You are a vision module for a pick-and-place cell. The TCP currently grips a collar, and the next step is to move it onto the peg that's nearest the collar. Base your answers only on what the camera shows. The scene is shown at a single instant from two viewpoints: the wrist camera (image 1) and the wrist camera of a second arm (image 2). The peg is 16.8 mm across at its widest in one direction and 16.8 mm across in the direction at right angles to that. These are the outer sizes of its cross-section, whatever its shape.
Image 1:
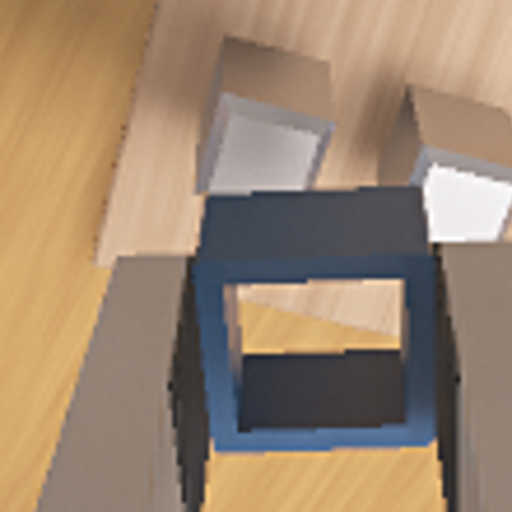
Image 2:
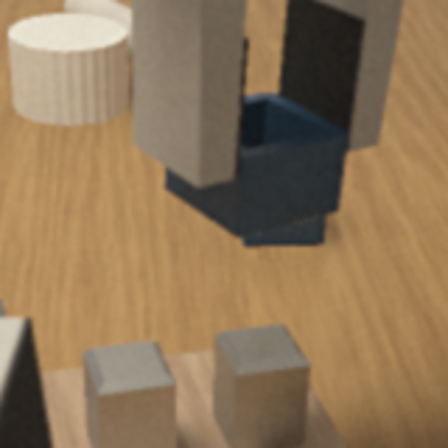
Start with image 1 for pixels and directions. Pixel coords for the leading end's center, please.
(318, 283)
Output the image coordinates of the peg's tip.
(263, 165)
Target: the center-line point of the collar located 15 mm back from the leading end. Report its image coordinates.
(318, 352)
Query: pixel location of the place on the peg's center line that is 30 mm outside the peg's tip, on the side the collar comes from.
(265, 273)
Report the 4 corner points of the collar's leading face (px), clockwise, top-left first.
(202, 192), (424, 183), (425, 367), (220, 375)
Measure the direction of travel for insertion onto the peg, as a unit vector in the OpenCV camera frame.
[-0.02, -0.55, 0.84]
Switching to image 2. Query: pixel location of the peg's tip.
(262, 342)
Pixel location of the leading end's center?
(251, 200)
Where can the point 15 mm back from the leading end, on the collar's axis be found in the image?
(257, 128)
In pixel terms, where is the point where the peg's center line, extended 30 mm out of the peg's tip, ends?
(269, 218)
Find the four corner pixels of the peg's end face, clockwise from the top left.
(225, 330), (280, 323), (300, 354), (242, 362)
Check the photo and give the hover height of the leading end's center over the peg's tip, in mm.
36.5 mm
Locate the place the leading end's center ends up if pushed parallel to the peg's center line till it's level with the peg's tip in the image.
(244, 355)
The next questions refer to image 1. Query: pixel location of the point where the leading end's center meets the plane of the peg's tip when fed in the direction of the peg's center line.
(307, 149)
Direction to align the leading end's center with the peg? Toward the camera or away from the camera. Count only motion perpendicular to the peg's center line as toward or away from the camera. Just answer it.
Away
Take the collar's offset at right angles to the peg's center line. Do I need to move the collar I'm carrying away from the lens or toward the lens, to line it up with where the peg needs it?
I need to move it away from the lens.
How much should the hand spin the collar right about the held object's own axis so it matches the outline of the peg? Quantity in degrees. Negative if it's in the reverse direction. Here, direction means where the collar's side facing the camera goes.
19.5
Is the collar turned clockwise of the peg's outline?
No.
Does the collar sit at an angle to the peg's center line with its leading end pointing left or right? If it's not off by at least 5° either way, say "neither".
neither
